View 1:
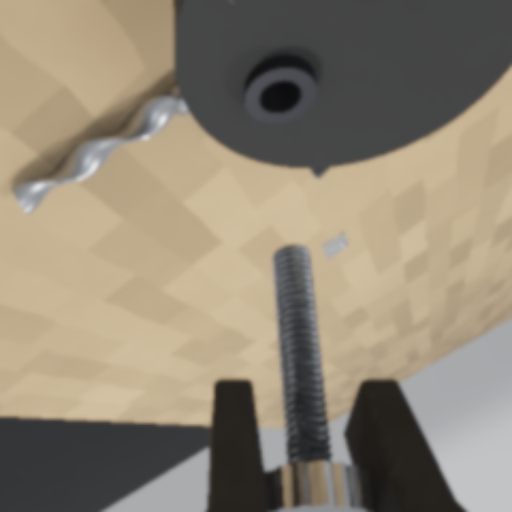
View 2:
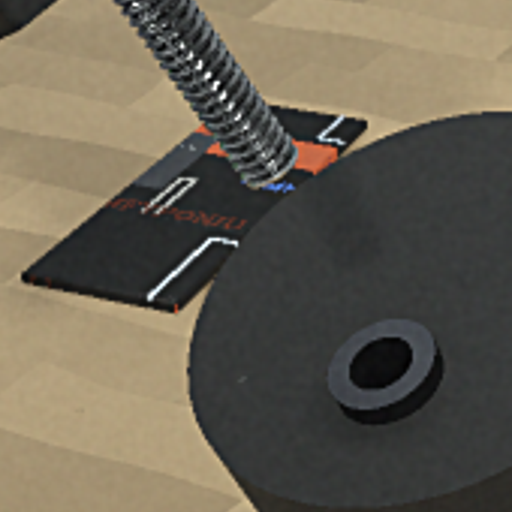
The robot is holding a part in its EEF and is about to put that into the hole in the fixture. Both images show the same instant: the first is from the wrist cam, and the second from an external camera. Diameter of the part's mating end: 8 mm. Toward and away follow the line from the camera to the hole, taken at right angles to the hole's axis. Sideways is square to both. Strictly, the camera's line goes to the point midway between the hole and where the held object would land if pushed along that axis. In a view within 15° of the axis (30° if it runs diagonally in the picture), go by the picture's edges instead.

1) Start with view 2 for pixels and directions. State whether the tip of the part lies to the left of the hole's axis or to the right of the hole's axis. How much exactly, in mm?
0.8 mm right
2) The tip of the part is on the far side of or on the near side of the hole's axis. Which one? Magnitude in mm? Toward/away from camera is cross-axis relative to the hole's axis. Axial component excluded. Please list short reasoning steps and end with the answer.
View 2: tip at [273, 167], hole at [380, 363]
View 1: tip at [290, 255], hole at [280, 97]
Let g be the gap along the axis, d the offset away from view 2's camera, and s the offset to the right in view 2
s ≈ 0.8 mm
In view 2 it looks 27.4 mm out along the axis: 0.73 g + 0.69 d = 27.4
In view 1 it looks 29.3 mm out along the axis: 0.73 g - 0.59 d + 0.34 s = 29.3
Solving: g = 38.7 mm, d = -1.3 mm
Final answer: 1.3 mm to the near side
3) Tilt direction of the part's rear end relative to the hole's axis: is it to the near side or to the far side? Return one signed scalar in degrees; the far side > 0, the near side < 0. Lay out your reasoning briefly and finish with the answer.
If it were straight, the part would be seen about 53° from end-on
It's seen about 63° from end-on
Its rear end leans 63 - 53 = 10° to the far side, so its tip points to the near side
Final answer: 10
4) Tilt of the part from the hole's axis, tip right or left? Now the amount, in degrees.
5° right
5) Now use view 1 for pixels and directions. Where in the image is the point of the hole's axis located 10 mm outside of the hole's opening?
[282, 135]
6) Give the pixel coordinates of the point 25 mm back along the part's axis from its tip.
[300, 359]
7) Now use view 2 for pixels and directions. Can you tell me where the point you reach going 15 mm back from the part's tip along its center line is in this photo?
[207, 75]
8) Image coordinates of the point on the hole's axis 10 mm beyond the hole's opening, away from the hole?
[353, 316]
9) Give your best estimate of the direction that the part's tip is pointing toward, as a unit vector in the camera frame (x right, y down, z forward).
[0.49, 0.69, 0.53]
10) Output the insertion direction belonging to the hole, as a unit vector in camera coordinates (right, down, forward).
[0.37, 0.64, 0.68]
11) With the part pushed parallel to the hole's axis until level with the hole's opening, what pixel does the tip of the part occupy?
[388, 365]
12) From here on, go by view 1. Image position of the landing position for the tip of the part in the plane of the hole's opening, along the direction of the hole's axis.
[281, 101]
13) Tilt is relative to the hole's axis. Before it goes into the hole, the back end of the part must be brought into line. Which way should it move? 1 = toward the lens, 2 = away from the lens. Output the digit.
2
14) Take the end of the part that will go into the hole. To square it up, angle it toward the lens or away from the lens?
Toward the lens
